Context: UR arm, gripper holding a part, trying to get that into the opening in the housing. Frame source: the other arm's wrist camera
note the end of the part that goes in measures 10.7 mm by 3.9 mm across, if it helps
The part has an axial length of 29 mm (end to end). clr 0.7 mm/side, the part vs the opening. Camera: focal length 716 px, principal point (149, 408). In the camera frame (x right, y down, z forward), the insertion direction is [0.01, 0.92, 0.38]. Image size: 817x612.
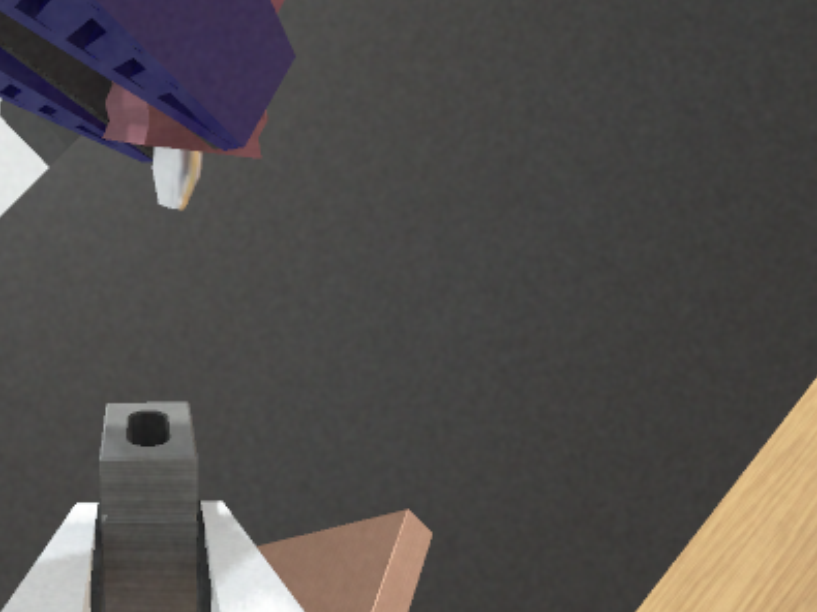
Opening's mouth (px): (148, 427)
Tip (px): (171, 206)
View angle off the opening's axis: 66 deg
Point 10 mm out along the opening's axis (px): (147, 361)
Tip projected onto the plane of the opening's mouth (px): (171, 407)
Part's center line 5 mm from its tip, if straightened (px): (171, 168)
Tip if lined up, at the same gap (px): (144, 213)
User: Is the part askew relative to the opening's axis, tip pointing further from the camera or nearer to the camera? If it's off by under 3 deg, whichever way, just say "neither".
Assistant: neither
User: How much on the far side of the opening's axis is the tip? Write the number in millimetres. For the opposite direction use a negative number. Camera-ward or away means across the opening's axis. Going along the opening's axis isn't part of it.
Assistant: 7.3
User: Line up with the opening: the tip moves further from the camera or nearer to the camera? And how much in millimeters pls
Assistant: 7.3 mm nearer
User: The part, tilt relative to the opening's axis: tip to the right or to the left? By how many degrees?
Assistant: 7 deg left
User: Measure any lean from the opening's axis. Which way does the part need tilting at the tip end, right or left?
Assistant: Right
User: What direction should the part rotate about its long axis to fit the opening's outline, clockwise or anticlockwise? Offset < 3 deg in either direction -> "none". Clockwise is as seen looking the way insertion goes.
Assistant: Clockwise
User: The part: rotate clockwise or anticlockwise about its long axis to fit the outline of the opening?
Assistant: Clockwise
